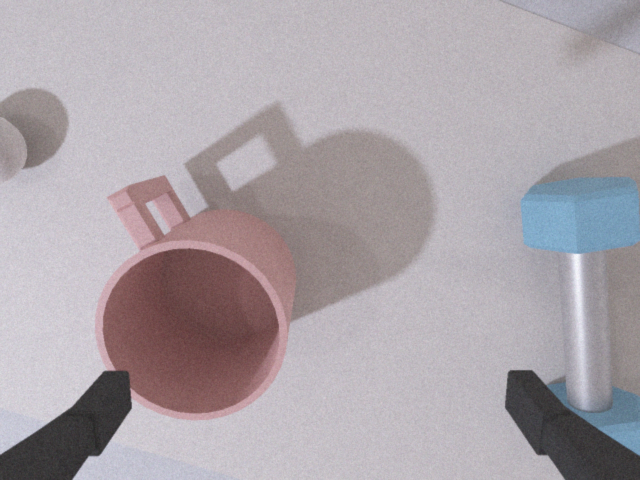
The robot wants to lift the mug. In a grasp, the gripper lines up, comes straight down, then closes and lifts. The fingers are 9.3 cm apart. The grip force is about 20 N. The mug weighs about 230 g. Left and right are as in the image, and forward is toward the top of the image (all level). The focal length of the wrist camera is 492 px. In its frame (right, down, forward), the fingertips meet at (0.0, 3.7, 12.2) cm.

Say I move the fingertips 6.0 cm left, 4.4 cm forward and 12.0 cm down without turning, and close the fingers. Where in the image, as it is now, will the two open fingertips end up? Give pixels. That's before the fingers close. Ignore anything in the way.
(91, 172) and (290, 172)

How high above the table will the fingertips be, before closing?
6.1 cm

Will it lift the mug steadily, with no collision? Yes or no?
No
